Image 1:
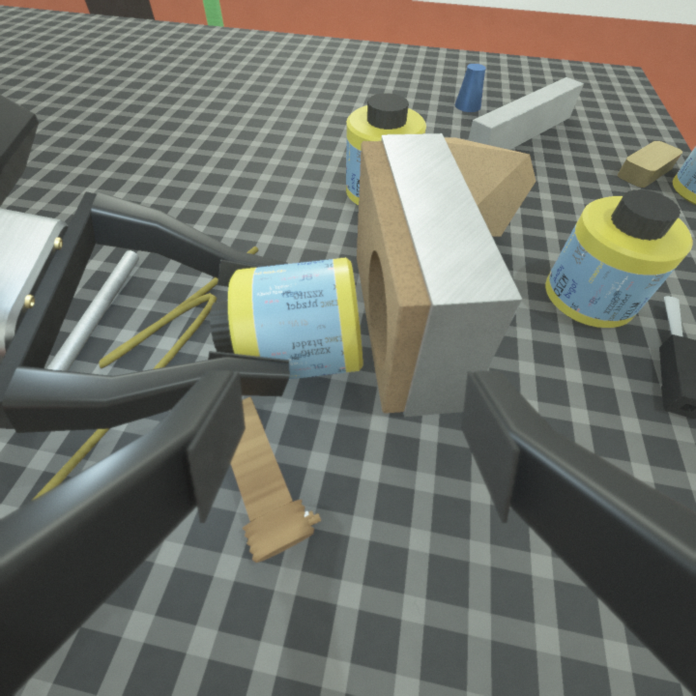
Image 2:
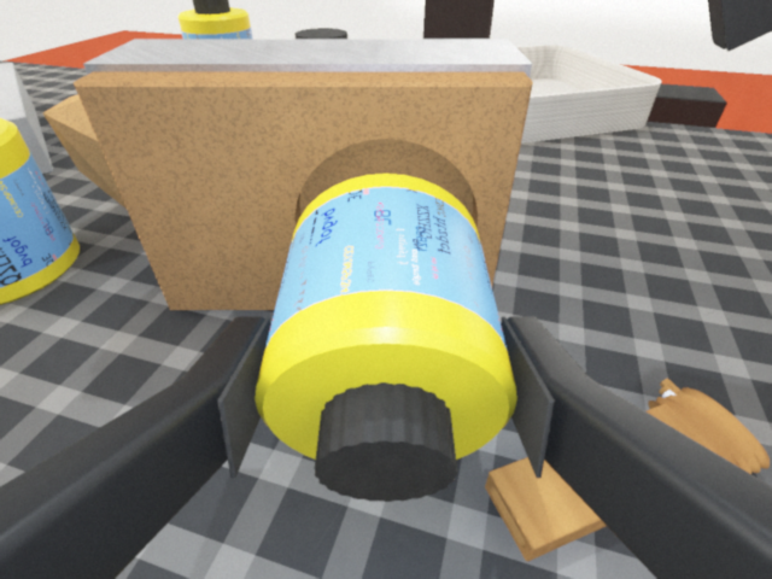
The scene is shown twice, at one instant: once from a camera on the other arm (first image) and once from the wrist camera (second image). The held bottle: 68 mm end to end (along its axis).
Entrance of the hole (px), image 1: (376, 310)
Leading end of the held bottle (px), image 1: (356, 314)
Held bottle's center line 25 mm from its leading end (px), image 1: (306, 320)
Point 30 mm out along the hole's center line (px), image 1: (316, 314)
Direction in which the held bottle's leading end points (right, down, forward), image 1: [0.99, -0.12, 0.02]
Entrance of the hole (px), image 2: (386, 228)
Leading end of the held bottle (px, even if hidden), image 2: (386, 252)
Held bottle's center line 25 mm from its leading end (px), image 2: (386, 312)
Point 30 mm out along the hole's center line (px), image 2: (386, 287)
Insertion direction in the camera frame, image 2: [0.00, -0.64, 0.77]
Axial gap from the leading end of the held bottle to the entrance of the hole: 10.2 mm
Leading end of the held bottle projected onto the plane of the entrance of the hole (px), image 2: (386, 234)
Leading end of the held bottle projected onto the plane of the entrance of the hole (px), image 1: (376, 313)
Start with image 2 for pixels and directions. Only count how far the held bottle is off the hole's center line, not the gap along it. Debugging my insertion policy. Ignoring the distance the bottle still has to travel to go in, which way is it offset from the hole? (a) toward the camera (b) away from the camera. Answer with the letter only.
b
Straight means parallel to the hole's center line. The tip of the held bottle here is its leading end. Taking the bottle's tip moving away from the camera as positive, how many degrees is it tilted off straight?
-4°
